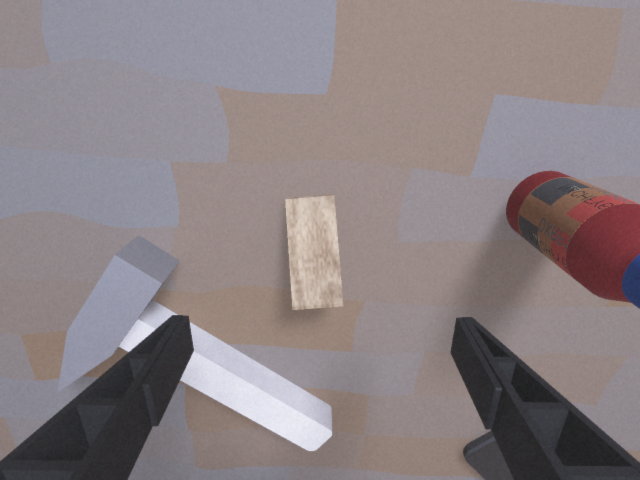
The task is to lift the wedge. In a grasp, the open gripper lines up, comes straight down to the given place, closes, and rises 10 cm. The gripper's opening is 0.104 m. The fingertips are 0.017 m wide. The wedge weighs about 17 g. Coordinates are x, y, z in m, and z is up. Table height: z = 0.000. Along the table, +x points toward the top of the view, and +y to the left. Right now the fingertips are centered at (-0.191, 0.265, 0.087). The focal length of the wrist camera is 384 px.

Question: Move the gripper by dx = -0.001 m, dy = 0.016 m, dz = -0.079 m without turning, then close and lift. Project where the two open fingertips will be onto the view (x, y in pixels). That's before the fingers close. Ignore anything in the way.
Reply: (207, 252) and (384, 253)

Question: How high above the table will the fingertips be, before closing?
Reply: 0.008 m

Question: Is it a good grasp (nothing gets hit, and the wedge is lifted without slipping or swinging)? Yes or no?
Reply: Yes

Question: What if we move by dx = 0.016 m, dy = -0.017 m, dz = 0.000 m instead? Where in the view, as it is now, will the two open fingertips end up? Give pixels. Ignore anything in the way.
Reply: (231, 297) and (504, 299)

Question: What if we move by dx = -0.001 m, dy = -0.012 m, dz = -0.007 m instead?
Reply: (227, 324) and (476, 326)

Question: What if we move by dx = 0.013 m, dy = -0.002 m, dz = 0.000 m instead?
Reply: (193, 304) and (463, 306)

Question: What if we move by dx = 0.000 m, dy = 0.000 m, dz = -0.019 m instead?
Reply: (205, 306) and (439, 308)
